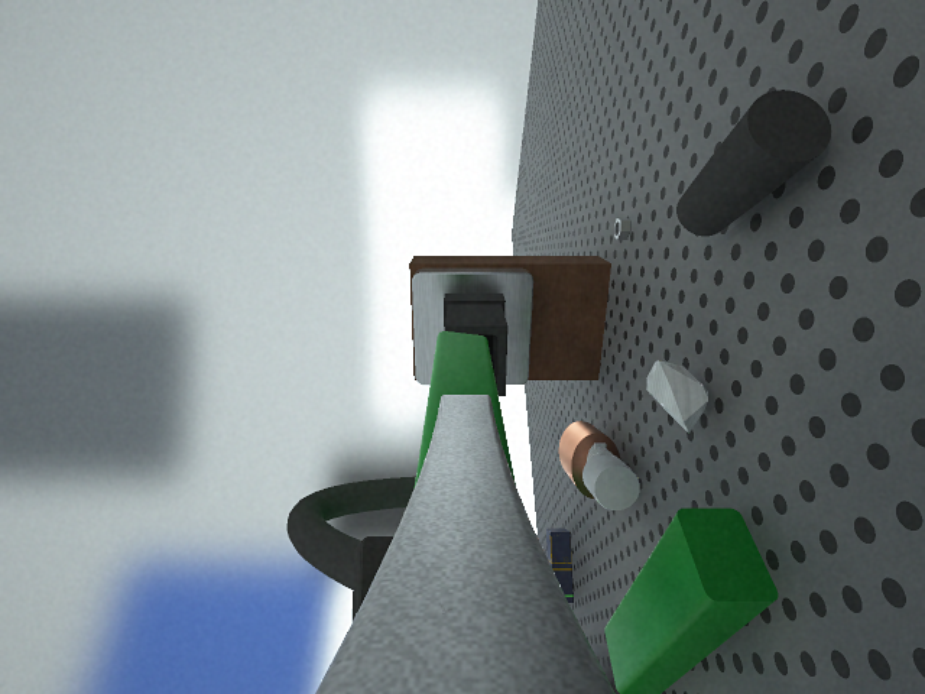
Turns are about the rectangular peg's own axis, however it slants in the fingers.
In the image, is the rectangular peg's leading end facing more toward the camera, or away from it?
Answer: Away
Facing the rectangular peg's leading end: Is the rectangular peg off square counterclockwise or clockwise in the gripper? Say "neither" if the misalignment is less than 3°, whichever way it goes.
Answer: Counterclockwise
